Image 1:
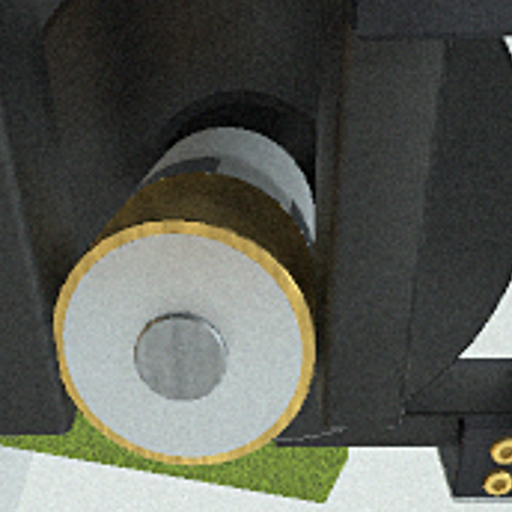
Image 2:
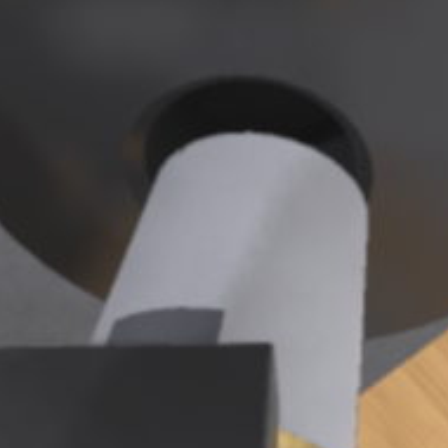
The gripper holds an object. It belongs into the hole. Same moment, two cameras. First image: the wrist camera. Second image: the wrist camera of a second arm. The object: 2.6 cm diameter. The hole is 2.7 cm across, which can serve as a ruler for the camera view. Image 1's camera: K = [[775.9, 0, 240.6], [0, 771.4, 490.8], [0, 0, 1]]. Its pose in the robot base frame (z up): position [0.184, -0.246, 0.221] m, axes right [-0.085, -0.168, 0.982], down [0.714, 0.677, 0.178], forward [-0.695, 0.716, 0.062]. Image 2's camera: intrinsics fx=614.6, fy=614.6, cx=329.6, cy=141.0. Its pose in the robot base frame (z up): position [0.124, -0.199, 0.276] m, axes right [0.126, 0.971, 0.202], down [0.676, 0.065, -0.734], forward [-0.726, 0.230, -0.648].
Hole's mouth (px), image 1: (241, 201)
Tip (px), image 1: (227, 220)
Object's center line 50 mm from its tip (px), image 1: (182, 354)
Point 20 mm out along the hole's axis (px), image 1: (239, 250)
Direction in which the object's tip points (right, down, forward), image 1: [0.08, -0.55, 0.83]
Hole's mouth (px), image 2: (249, 179)
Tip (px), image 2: (261, 211)
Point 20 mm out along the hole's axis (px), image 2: (228, 314)
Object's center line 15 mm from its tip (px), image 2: (237, 318)
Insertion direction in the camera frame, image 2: [0.00, -0.62, 0.78]
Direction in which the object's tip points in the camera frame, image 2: [0.08, -0.67, 0.74]
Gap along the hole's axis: 3.5 mm
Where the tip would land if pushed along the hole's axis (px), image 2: (263, 191)
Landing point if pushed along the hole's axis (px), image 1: (228, 212)
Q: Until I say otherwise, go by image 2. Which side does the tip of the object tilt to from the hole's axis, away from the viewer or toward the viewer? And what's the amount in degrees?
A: Toward, 4°
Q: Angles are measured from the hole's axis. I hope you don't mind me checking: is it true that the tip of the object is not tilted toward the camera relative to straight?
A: No
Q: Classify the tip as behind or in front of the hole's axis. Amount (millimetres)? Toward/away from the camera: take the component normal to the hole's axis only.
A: Behind, 1.7 mm
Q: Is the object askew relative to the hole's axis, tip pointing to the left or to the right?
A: Right
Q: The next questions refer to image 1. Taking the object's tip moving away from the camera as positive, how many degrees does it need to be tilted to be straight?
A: -4°
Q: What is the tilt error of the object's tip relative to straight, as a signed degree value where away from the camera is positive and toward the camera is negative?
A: +4°
